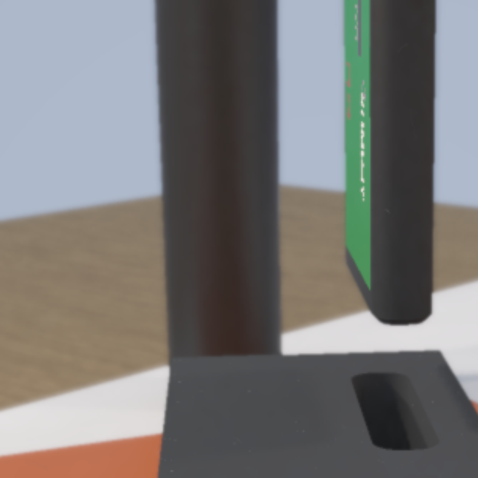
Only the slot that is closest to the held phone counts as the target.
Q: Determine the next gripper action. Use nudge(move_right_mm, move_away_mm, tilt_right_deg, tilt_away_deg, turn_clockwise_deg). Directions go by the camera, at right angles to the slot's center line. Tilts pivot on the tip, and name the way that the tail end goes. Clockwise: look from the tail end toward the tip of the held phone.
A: nudge(1.0, -8.7, 0, 2, 1)
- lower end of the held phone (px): [386, 293]
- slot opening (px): [392, 407]
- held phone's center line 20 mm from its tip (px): [386, 179]
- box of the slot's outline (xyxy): [348, 371, 443, 451]
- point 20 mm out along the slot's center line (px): [392, 295]
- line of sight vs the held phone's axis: 76°
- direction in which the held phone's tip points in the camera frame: [0.01, 0.95, 0.31]
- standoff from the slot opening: 18 mm
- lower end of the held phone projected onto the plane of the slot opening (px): [386, 393]
